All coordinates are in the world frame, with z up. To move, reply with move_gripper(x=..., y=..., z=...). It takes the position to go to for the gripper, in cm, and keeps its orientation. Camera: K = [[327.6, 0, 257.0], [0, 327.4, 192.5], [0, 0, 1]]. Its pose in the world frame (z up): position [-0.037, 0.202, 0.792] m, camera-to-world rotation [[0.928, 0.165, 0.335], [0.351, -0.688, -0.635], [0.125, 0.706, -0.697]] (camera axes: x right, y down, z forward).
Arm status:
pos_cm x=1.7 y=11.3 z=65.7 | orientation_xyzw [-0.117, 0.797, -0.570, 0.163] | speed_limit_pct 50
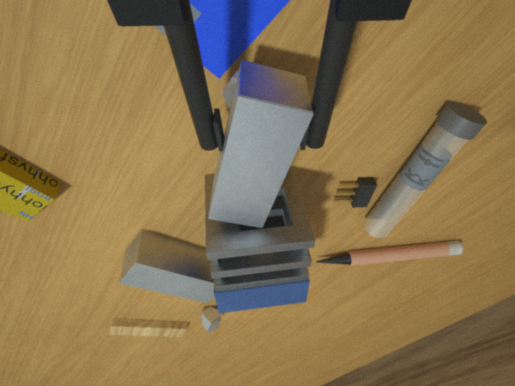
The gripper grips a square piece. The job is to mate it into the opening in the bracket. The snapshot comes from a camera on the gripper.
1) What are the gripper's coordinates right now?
x=1.7 y=11.3 z=65.7
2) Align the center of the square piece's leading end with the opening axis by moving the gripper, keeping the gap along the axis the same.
move_gripper(x=3.2, y=11.9, z=65.8)
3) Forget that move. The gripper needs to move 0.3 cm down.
move_gripper(x=1.7, y=11.3, z=65.4)
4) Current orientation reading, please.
[-0.117, 0.797, -0.570, 0.163]
